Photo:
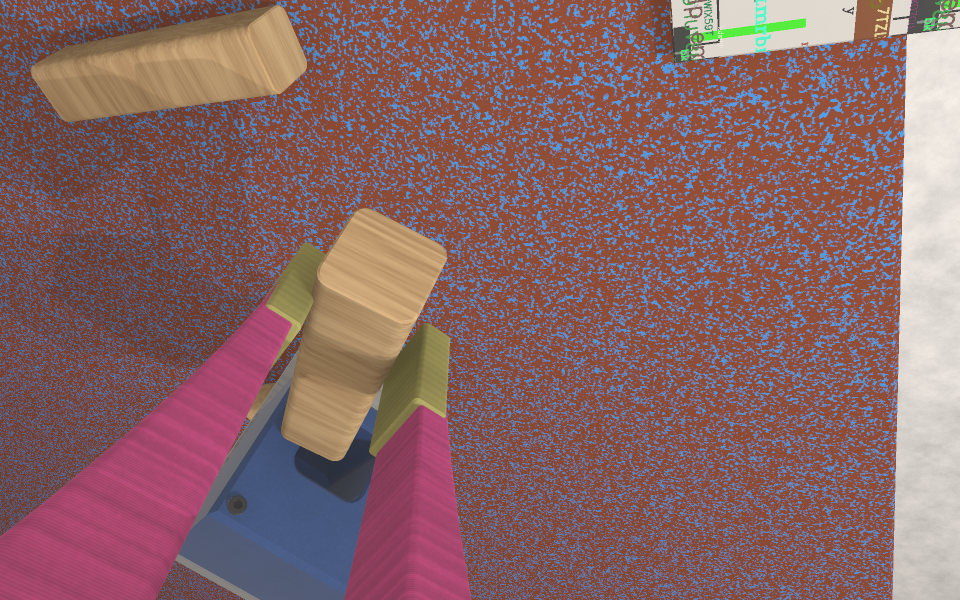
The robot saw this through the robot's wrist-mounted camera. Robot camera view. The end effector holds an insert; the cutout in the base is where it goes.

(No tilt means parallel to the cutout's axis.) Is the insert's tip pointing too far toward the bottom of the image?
No
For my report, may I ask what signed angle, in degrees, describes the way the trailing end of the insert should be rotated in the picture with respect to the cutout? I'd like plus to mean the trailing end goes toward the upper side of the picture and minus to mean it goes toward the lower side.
+4°
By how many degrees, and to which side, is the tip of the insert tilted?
15° to the right
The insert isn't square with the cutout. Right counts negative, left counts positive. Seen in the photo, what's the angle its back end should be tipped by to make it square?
-15°
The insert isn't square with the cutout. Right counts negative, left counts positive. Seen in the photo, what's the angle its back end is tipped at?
15°
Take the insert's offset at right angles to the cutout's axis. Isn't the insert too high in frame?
Yes
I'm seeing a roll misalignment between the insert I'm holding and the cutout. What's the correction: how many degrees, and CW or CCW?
2° CW
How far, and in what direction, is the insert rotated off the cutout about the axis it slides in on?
2 degrees counterclockwise
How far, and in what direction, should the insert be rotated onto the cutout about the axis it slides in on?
2 degrees clockwise
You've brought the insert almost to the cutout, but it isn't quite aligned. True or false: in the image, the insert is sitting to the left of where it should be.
True
